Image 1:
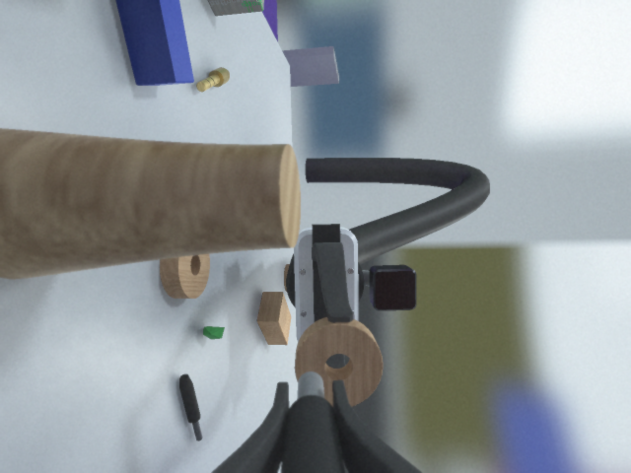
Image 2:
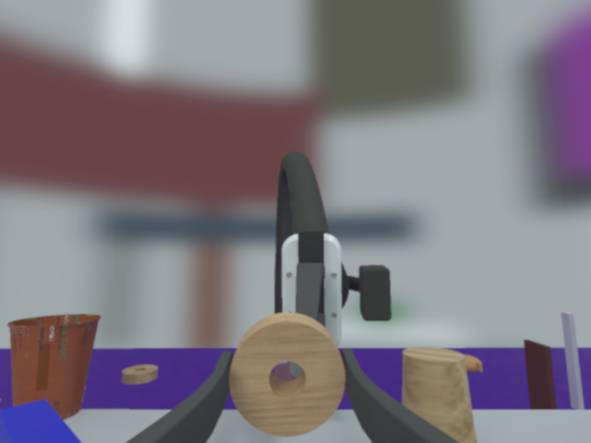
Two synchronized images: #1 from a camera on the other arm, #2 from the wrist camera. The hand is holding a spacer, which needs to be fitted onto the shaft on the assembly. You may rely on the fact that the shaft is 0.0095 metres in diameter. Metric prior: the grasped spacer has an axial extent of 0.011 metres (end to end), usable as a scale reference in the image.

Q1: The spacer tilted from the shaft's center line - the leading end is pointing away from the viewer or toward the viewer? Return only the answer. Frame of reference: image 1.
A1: Away

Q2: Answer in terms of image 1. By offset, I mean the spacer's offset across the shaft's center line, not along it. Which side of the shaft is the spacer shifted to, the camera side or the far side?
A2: The far side, 4.5 mm.

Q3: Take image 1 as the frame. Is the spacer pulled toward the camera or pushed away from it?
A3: pushed
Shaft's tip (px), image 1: (310, 384)
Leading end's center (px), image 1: (338, 367)
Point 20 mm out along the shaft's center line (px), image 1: (310, 364)
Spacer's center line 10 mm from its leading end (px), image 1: (337, 357)
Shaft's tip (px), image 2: (300, 368)
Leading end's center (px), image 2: (287, 364)
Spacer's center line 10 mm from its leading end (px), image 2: (287, 377)
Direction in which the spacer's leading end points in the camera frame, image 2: [-0.03, -0.02, 1.00]
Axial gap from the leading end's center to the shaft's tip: 24.6 mm
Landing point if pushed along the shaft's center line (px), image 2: (292, 339)
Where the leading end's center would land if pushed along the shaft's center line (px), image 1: (344, 391)
